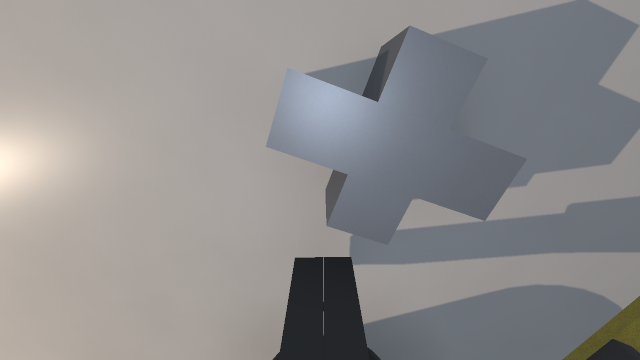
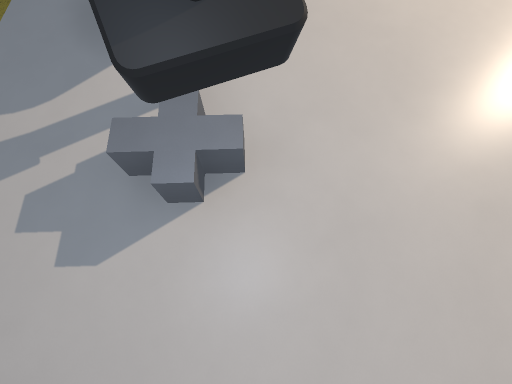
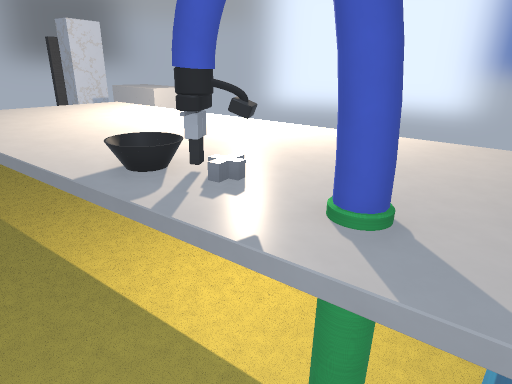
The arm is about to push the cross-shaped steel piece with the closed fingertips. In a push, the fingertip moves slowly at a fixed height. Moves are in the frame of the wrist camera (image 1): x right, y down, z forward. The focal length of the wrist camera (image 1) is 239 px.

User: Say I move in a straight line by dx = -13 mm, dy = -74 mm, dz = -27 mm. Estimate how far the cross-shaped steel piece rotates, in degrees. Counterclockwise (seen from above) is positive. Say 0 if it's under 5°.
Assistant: -47

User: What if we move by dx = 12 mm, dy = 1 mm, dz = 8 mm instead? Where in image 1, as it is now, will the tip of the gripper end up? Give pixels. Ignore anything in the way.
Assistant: (345, 267)

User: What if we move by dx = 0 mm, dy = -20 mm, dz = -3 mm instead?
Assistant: (323, 234)

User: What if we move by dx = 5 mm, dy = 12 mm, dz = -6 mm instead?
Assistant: (333, 300)

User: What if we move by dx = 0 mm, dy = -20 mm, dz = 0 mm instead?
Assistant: (323, 232)

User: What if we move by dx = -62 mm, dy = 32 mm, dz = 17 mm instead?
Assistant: (215, 314)
